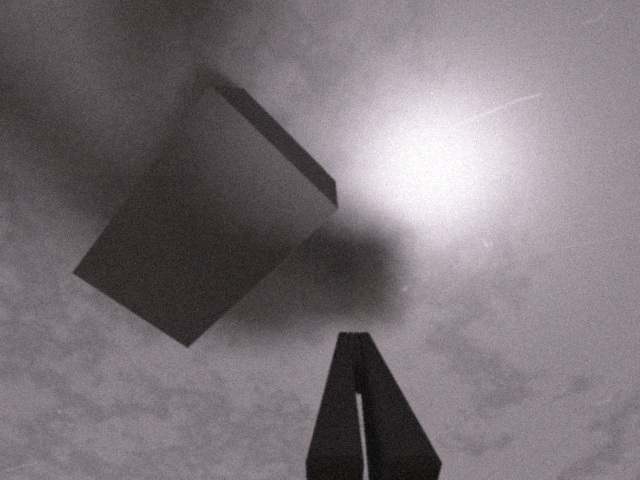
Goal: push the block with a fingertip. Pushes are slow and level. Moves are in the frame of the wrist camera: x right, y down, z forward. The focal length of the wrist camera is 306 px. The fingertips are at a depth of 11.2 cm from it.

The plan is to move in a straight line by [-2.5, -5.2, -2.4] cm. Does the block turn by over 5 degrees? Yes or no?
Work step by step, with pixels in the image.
The push goes from [353, 345] to [275, 194].
In the image, it goes mostly up.
The center of mass is at [214, 223]. Projected to the push's height, it's at [208, 229].
The push's line passes right of the center of mass.
Pushing up, right of the center of mass, turns it counterclockwise.
Answer: Yes
